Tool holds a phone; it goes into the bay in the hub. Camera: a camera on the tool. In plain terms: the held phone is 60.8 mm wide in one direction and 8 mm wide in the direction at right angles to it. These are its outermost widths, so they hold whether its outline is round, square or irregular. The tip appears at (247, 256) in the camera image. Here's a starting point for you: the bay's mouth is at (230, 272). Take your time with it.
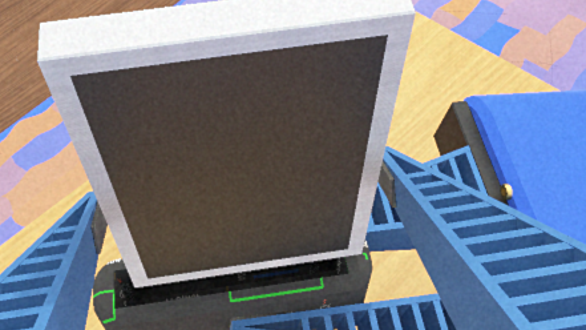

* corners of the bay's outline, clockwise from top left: (113, 270), (340, 237), (349, 273), (114, 308)
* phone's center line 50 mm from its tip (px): (239, 164)
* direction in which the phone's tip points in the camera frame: [0.03, 0.63, 0.77]
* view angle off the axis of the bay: 21 deg
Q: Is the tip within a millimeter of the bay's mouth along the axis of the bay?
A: no
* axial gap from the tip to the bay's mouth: 4 mm
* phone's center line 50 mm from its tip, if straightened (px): (239, 164)
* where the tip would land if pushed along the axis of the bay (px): (247, 261)
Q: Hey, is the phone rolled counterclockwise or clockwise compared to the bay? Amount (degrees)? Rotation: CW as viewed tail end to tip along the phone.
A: 0 deg
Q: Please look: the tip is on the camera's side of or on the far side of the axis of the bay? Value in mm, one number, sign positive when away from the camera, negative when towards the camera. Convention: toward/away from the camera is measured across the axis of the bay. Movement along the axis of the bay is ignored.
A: 2
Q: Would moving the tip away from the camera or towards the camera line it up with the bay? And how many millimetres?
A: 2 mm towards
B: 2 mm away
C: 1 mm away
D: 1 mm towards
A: A
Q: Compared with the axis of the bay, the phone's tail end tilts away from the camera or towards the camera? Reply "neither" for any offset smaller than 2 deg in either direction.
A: neither
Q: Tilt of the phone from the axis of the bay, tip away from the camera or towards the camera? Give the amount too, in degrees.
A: 0 deg
